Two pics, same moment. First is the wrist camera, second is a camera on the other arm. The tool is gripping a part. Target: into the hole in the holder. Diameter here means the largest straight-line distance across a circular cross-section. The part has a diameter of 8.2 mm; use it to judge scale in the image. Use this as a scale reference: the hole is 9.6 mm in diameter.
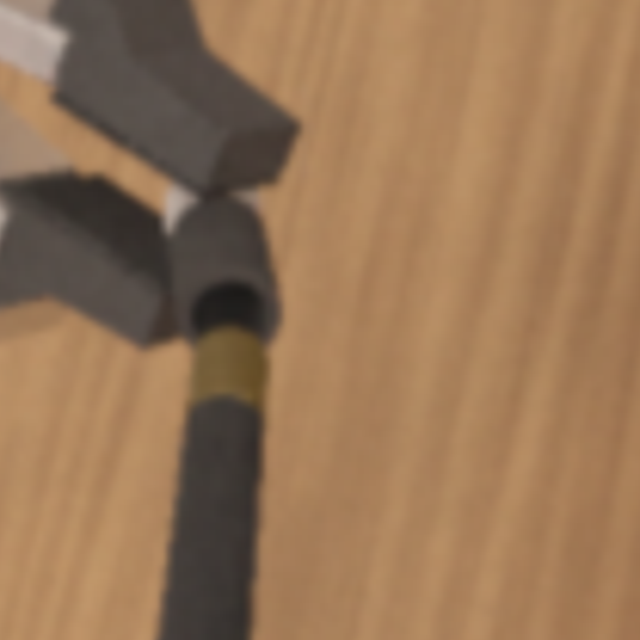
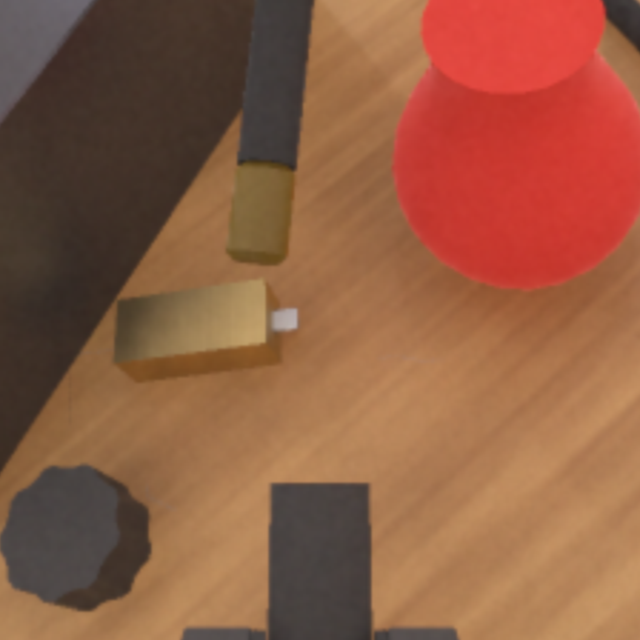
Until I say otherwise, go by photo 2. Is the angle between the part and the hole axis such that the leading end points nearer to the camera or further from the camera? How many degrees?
Further, 6 degrees

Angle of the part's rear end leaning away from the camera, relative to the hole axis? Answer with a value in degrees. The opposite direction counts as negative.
-6

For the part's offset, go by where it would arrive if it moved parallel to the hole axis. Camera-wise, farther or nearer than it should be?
Nearer

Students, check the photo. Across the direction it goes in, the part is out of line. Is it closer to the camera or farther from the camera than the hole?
Closer

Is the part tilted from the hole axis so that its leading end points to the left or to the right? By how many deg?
Left, 5 degrees

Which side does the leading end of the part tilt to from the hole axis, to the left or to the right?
Left

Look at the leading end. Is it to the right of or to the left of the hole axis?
Left

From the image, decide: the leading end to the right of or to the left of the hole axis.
Left

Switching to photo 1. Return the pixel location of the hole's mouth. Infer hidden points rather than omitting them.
(230, 315)

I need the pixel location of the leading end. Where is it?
(231, 358)

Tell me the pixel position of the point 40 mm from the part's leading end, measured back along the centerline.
(207, 605)

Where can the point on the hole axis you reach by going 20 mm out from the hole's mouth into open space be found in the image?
(243, 400)

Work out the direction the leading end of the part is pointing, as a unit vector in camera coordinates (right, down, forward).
[0.08, -0.48, 0.87]

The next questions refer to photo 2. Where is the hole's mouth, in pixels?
(319, 483)

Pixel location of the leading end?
(255, 262)

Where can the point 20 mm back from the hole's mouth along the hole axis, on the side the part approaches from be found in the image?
(319, 326)

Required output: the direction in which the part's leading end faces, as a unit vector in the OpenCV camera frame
[-0.09, 0.97, -0.22]

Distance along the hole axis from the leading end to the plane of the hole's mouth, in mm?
27.7 mm

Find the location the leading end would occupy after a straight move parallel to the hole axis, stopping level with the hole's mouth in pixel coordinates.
(250, 484)

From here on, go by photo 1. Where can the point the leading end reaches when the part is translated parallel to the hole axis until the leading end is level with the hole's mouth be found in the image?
(213, 242)

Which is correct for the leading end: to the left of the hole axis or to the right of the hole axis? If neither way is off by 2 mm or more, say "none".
none
